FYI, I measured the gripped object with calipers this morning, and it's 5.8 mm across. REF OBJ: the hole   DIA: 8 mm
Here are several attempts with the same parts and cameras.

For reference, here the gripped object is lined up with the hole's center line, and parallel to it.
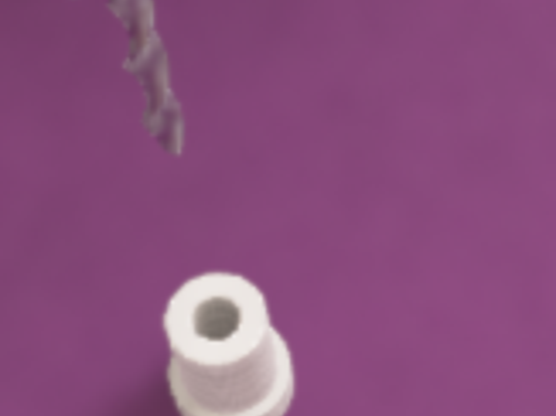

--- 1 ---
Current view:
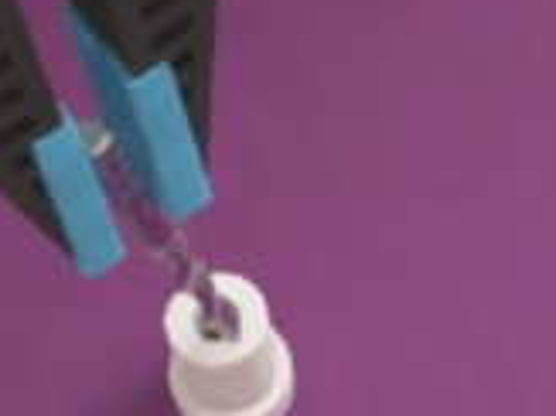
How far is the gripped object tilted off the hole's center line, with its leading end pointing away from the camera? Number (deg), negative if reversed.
+3
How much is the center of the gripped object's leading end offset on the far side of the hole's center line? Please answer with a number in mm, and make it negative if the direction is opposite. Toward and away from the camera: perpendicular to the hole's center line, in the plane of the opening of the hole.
-3.3
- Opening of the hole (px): (215, 317)
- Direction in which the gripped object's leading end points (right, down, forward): [0.18, 0.29, 0.94]
